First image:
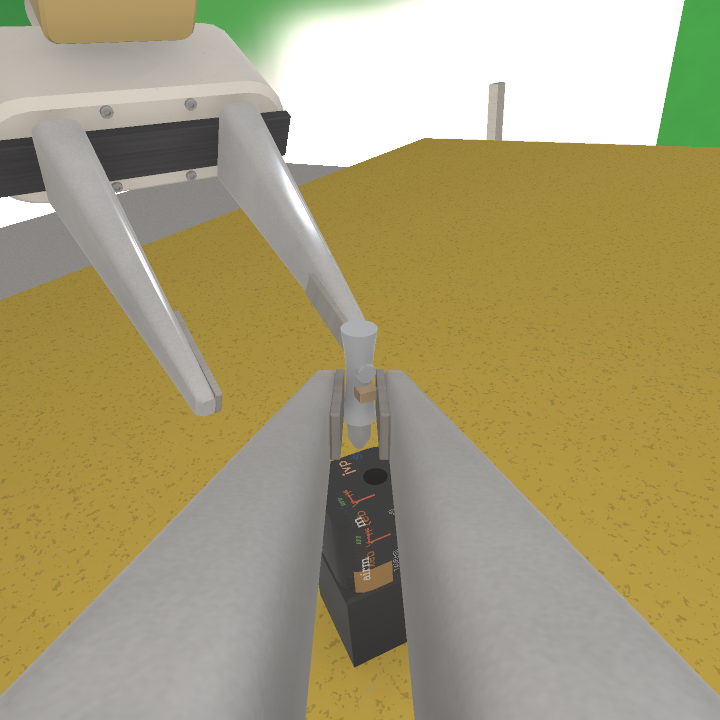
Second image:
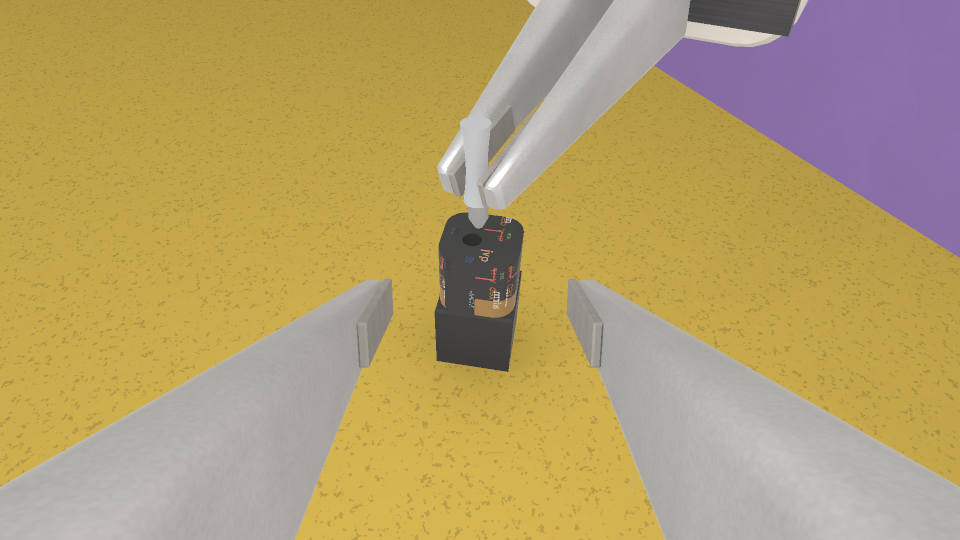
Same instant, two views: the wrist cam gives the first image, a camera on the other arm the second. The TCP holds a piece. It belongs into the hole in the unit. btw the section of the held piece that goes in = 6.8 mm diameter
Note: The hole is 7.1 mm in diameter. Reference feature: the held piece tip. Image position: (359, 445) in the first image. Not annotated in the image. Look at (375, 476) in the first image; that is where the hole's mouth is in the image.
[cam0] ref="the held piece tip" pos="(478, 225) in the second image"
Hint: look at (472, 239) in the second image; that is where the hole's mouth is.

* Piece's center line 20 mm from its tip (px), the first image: (359, 387)
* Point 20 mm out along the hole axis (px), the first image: (371, 421)
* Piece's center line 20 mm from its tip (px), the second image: (477, 175)
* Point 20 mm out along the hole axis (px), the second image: (473, 194)
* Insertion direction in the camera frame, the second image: [-0.03, 0.73, 0.68]
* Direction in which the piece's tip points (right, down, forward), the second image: [0.02, 0.75, 0.66]
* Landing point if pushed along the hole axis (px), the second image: (478, 247)
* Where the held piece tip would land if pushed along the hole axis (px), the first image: (361, 471)

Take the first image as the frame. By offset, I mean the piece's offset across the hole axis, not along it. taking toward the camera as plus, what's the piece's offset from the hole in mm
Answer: -2.5 mm

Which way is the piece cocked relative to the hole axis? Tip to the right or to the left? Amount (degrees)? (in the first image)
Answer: 3.6° left

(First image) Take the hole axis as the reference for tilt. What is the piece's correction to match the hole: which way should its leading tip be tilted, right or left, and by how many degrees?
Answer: Right, 3.6 degrees

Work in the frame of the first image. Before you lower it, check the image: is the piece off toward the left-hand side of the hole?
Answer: Yes

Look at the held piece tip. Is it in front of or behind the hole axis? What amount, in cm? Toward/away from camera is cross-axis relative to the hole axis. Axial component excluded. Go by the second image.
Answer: 0.42 cm in front

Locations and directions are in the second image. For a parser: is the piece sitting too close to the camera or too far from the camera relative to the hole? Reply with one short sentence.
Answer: It is too close to the camera.
